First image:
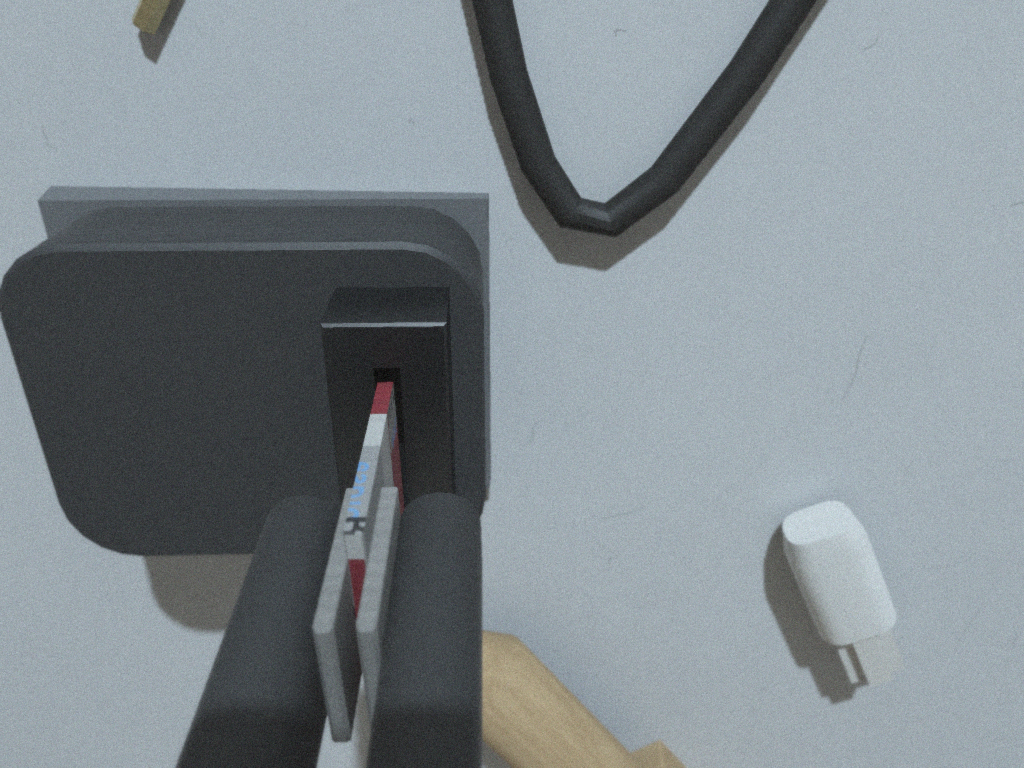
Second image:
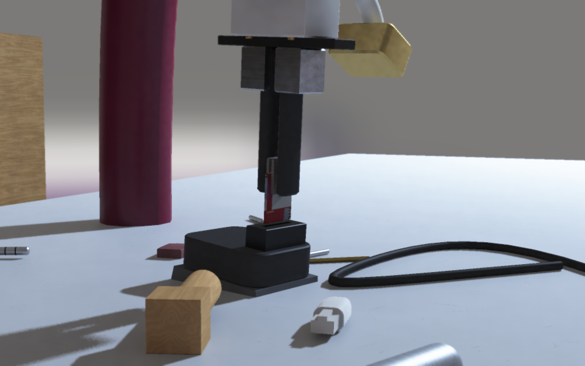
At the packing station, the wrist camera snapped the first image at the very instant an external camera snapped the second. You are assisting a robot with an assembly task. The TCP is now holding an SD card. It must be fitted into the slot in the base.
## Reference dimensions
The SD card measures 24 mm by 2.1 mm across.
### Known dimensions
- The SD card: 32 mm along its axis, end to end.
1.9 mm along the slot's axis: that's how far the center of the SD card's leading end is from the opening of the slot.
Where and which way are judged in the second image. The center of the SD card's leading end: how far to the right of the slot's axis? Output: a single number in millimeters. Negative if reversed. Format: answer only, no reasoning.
0.1

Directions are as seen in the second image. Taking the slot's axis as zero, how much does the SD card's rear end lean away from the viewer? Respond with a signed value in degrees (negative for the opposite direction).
-1

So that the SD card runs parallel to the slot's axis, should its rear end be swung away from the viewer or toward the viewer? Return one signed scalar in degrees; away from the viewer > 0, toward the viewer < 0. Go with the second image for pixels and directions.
1

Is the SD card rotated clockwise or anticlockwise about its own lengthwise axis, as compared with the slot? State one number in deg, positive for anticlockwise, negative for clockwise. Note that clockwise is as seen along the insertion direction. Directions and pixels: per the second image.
1

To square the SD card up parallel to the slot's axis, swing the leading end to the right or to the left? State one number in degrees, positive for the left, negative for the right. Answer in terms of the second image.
1

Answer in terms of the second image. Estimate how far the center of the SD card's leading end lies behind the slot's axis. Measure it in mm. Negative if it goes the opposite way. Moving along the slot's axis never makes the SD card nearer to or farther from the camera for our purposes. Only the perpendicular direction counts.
-0.2
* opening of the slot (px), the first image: (392, 446)
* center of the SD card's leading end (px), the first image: (392, 454)
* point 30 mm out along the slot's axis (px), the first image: (368, 587)
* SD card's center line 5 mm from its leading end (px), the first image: (388, 474)
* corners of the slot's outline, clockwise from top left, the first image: (373, 368), (399, 367), (409, 516), (385, 517)
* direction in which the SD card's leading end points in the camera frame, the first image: [-0.03, -0.49, 0.87]
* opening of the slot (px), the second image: (277, 224)
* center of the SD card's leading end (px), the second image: (277, 221)
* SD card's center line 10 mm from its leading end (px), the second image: (277, 205)
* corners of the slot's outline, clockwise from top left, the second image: (261, 225), (288, 221), (292, 222), (265, 226)
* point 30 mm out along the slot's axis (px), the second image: (279, 177)
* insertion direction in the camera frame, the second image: [-0.06, 0.99, 0.15]
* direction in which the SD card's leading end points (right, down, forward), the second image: [-0.04, 0.99, 0.16]
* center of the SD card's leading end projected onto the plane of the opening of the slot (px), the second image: (277, 224)
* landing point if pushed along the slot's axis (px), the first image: (393, 447)
